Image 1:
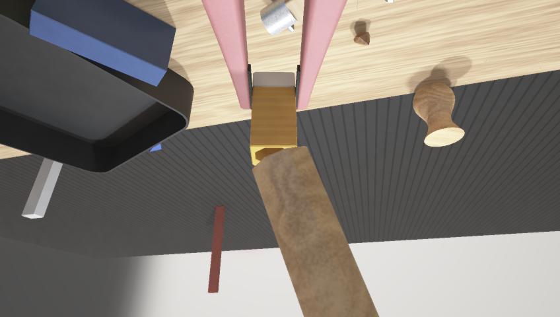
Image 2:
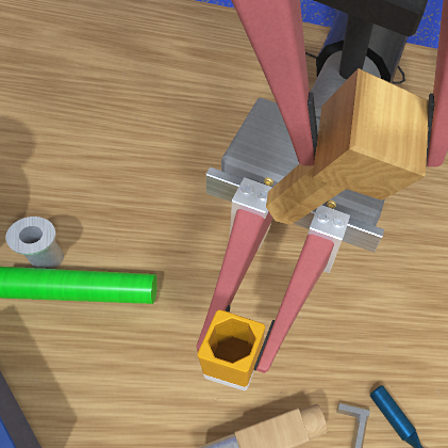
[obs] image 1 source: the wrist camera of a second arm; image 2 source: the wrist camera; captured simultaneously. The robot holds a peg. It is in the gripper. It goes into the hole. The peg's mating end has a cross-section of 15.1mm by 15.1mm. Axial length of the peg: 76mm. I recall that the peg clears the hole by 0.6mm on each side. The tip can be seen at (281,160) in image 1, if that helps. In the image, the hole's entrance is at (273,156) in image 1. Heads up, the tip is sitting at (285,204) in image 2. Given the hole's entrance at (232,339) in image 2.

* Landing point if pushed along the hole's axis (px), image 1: (280,84)
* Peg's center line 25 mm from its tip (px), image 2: (312,184)
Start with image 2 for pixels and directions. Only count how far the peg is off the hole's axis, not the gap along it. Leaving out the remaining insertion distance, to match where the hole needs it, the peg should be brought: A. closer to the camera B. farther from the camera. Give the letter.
A
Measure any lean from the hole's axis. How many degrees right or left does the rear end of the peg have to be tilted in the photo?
18° left.
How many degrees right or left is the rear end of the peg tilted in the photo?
18° right.
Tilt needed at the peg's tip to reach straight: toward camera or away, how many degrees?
Toward, 12°
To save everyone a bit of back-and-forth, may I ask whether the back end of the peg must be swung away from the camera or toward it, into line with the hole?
Away
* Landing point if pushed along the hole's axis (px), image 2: (280,234)
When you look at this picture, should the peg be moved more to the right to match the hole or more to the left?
left
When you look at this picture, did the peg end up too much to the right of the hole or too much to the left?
right
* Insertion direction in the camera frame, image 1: [-0.01, -0.90, 0.43]
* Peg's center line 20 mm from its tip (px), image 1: (309,233)
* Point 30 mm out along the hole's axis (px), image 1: (273,224)
